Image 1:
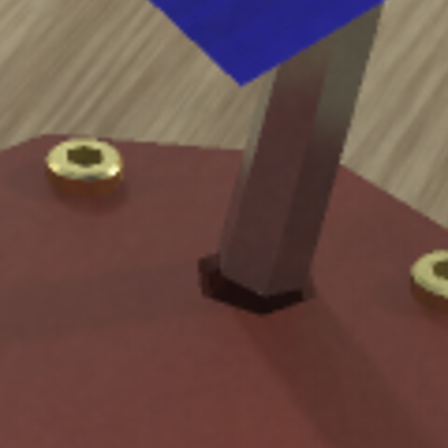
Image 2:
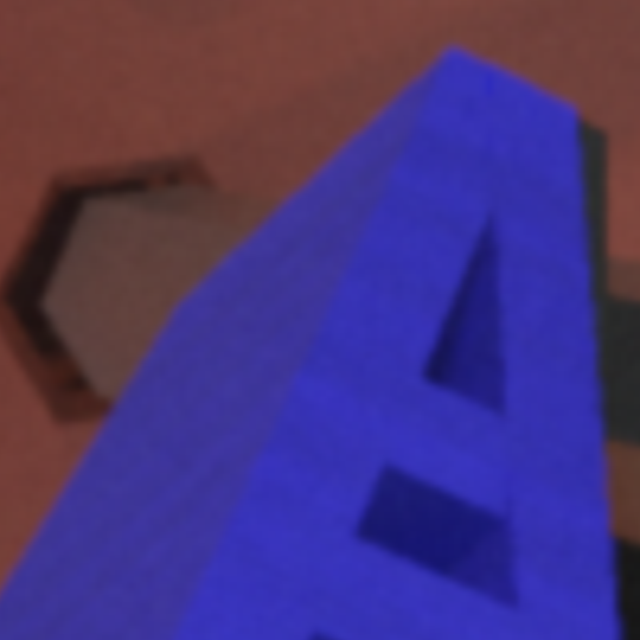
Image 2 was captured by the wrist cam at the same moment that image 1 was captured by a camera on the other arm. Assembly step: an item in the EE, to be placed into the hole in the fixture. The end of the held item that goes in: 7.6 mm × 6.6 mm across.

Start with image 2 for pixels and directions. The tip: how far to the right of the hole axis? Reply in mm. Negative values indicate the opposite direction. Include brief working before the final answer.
Tip at (137, 287), hole at (127, 289)
Gap along the axis ≈ 0.7 mm
Pushed straight in, it lands at (129, 282)
Its miss has a component of 1.9 px to the right
Scale that way ≈ 27.89 px/mm
Offset = 1.9 / 27.89 = 0.1 mm
Answer: 0.1
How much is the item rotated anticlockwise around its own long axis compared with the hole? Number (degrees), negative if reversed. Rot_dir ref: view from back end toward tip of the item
0
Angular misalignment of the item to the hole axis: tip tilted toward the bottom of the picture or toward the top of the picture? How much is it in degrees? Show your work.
Tip at (137, 287)
20 mm back along its center line: (448, 356)
If it were straight, that would be at (403, 466)
The difference has a component of 98.1 px toward the top of the picture
At about 32.67 px/mm, that's 98.1 / 32.67 = 3.0 mm
Its back end leans asin(3.0 / 20) = 9° that way, so its tip points toward the bottom of the picture
Answer: down, 9°
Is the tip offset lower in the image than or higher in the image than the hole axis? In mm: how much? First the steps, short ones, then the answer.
Tip at (137, 287), hole at (127, 289)
Gap along the axis ≈ 0.7 mm
Pushed straight in, it lands at (129, 282)
Its miss has a component of 6.8 px toward the top of the picture
Scale that way ≈ 28.64 px/mm
Offset = 6.8 / 28.64 = 0.2 mm
Answer: higher, 0.2 mm
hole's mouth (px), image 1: (256, 278)
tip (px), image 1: (260, 270)
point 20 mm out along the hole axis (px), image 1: (274, 43)
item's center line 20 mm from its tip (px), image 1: (320, 49)
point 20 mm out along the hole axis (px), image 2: (390, 467)
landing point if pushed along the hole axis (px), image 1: (259, 278)
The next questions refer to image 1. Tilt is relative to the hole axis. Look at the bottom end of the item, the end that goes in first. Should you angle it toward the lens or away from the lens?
toward
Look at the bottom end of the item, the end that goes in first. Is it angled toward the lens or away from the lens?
away
